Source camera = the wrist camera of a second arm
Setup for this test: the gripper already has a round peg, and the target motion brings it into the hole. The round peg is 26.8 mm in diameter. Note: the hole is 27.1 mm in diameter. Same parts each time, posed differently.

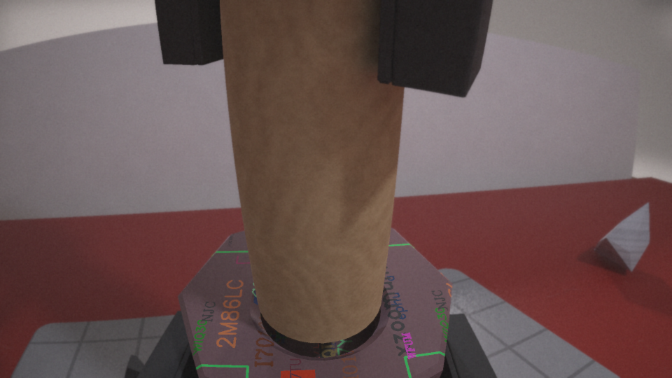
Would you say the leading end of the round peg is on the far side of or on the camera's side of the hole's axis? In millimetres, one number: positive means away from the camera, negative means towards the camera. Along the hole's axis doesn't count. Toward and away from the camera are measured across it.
0

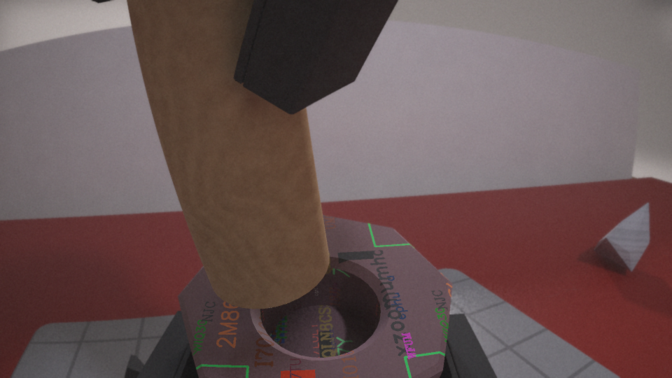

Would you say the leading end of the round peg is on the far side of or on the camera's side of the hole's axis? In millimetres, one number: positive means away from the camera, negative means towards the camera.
6

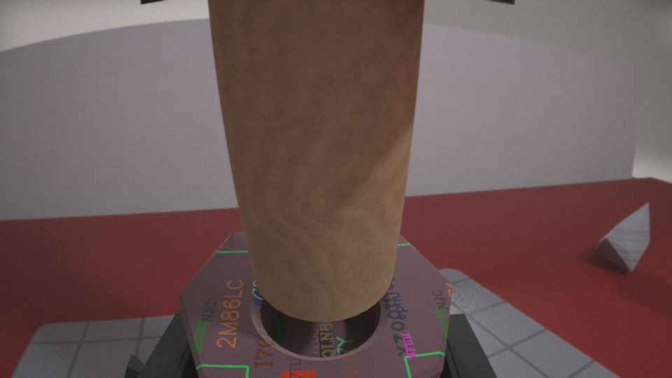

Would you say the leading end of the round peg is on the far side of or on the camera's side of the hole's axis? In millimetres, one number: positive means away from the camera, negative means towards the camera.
-2

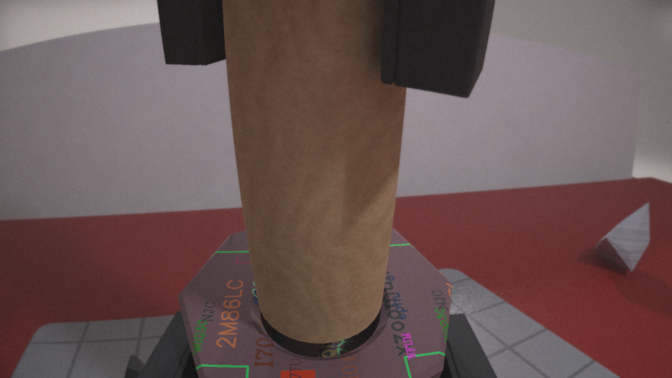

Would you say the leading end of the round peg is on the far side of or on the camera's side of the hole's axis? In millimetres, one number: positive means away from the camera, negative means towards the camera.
0

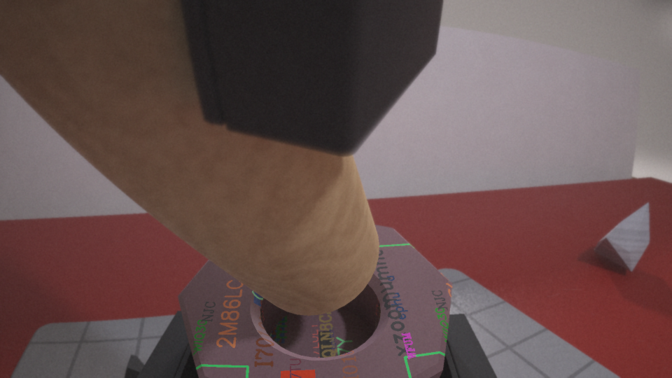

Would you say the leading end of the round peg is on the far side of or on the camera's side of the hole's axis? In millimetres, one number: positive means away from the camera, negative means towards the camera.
3

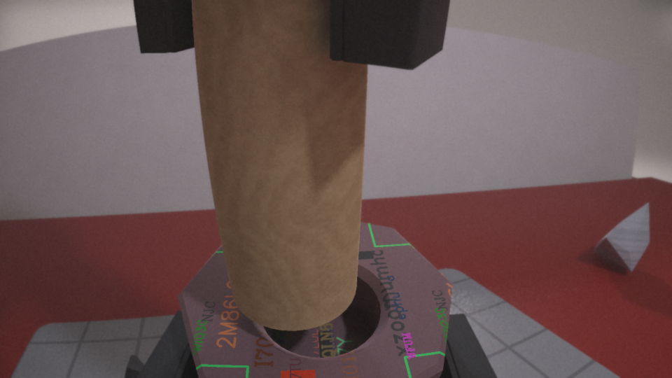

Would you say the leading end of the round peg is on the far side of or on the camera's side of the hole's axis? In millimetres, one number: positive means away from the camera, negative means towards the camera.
1

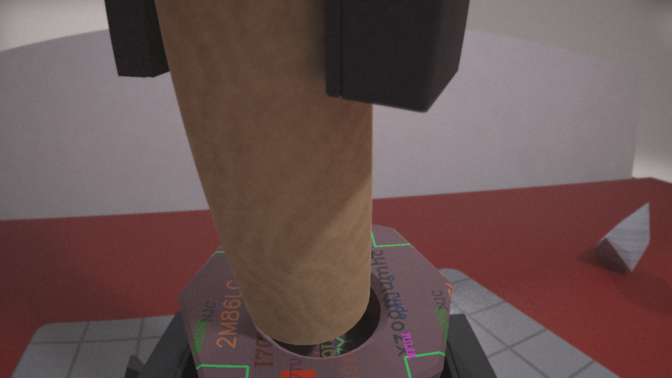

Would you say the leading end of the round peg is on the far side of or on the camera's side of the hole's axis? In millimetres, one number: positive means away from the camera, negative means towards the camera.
0
